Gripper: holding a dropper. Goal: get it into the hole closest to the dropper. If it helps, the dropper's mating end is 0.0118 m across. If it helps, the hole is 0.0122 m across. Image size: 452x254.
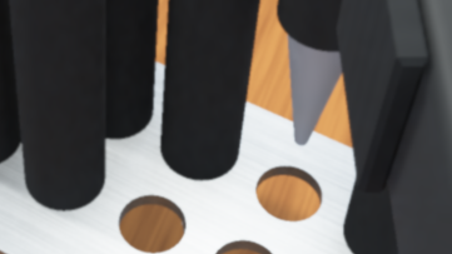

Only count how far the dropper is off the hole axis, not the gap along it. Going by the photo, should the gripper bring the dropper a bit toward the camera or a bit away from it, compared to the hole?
A bit away from the camera, 1 mm.
